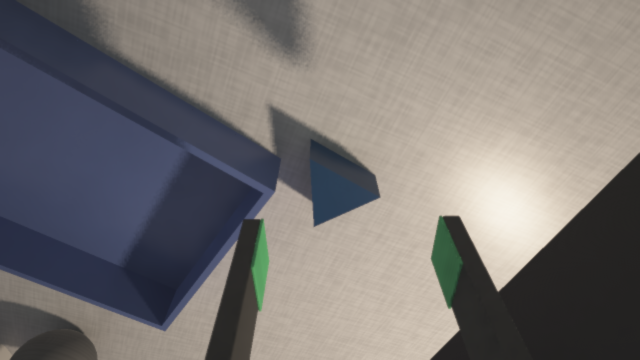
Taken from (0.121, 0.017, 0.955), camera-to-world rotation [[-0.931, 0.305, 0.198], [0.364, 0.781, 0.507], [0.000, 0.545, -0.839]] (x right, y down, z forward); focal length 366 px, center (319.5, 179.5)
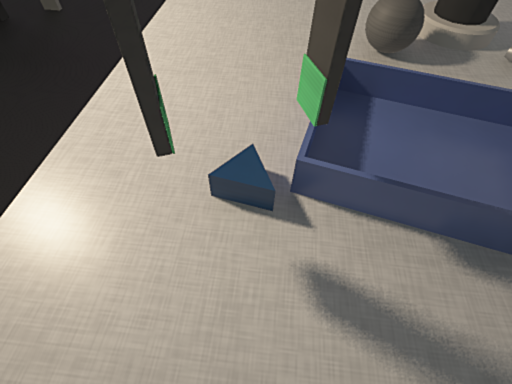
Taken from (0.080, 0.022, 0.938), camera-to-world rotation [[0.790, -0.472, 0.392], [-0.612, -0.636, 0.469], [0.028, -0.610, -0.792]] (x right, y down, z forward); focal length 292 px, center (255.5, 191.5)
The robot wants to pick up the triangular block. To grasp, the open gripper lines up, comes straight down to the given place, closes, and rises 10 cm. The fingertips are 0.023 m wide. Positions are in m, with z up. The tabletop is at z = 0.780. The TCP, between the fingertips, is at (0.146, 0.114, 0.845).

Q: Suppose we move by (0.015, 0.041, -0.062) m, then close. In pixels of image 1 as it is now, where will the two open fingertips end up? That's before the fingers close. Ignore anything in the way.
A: (286, 224) and (396, 222)

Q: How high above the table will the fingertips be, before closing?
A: 0.003 m

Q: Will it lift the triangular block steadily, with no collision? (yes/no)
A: no

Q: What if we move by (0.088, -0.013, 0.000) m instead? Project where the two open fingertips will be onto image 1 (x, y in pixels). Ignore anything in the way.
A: (67, 274) and (222, 272)

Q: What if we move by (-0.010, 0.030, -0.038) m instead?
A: (317, 226) and (446, 224)

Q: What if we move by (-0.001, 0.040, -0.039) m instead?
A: (308, 241) and (431, 239)

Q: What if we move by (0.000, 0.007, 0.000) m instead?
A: (274, 252) and (438, 250)

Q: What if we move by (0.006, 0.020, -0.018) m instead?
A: (278, 247) and (420, 245)

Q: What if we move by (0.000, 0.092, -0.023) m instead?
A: (341, 323) and (456, 322)

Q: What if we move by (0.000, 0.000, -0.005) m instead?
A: (268, 231) and (431, 228)
